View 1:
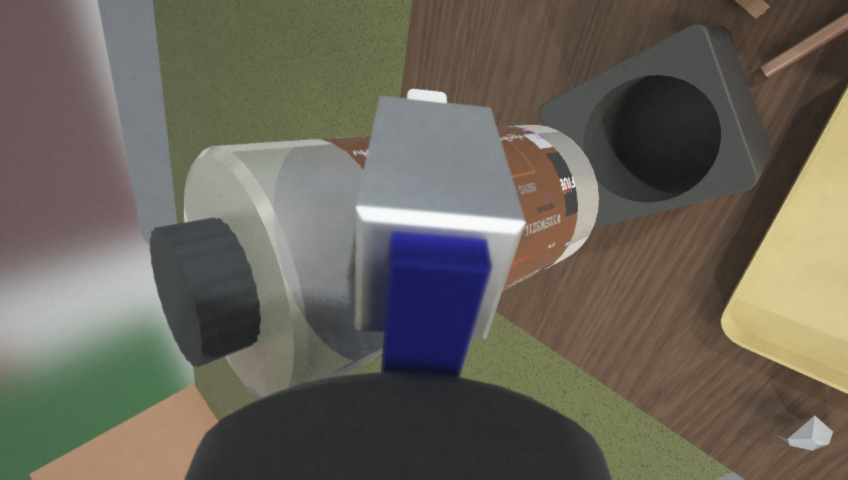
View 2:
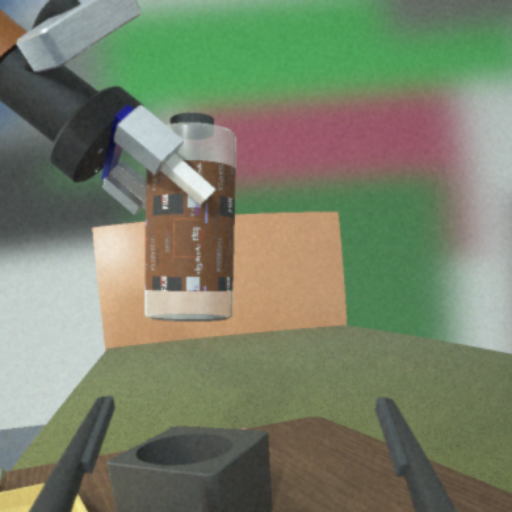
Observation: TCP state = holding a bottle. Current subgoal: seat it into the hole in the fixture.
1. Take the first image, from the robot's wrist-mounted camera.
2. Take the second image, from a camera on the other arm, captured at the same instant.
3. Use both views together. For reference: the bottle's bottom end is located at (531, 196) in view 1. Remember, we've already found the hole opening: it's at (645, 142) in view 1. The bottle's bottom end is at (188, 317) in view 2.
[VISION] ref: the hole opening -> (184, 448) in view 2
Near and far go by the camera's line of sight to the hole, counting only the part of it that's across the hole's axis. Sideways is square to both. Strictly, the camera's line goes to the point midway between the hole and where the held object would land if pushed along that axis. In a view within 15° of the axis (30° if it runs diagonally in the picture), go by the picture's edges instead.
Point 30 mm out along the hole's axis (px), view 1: (627, 152)
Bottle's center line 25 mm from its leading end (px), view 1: (499, 205)
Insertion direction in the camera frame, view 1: [0.66, -0.34, 0.67]
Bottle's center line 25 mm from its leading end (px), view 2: (189, 282)
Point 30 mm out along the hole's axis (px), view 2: (179, 407)
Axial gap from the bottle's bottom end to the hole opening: 91 mm
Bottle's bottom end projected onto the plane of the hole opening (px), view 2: (200, 438)
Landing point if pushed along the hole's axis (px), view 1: (605, 155)
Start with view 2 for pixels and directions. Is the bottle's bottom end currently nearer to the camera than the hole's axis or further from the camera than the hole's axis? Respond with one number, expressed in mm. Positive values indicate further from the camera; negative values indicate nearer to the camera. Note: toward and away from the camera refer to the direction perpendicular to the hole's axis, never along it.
19
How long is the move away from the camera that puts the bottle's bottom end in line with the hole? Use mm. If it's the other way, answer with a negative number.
-19
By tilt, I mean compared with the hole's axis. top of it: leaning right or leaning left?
right
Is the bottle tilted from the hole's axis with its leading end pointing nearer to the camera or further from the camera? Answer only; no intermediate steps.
Further
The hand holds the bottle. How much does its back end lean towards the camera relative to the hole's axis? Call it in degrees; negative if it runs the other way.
3.5
